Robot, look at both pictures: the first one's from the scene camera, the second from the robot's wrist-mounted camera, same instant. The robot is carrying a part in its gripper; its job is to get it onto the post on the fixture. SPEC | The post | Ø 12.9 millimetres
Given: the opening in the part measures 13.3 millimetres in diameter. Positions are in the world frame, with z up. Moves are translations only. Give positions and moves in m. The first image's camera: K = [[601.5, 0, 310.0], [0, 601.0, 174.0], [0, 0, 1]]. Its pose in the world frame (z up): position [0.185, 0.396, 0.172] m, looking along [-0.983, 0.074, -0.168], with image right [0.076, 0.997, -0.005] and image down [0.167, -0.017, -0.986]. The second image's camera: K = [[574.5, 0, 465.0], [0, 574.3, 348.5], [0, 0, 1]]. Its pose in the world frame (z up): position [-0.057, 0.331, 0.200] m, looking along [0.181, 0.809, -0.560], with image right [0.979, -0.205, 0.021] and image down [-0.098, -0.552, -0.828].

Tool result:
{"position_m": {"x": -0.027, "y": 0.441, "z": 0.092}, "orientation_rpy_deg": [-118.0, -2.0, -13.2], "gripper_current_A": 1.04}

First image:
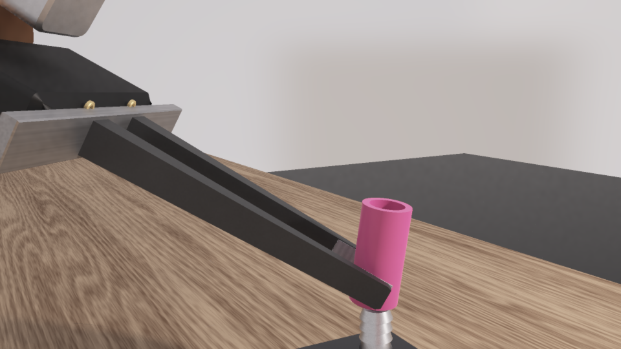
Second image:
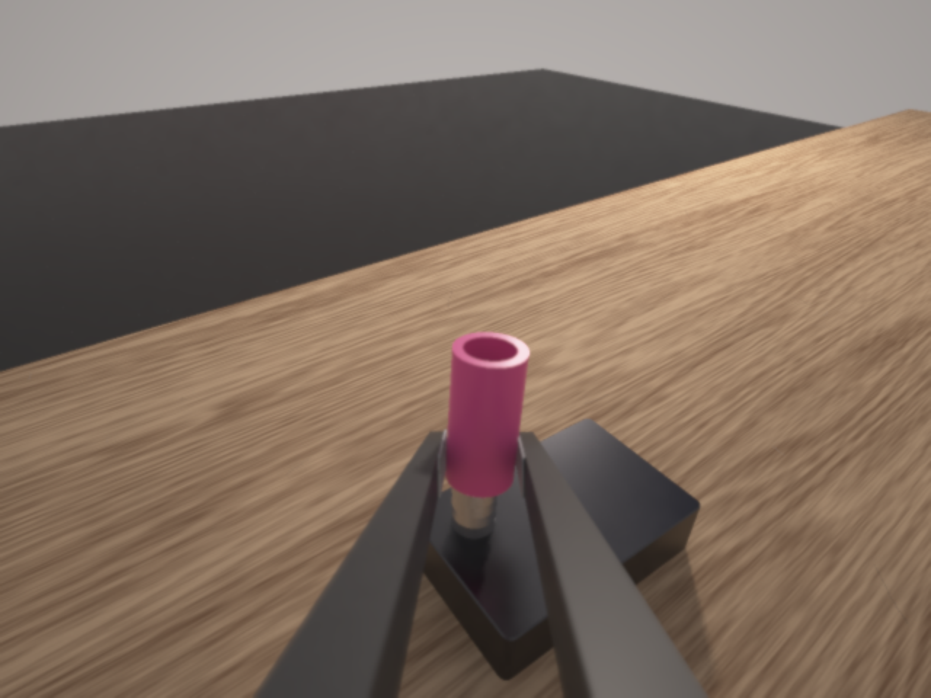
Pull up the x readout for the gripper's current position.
-0.027
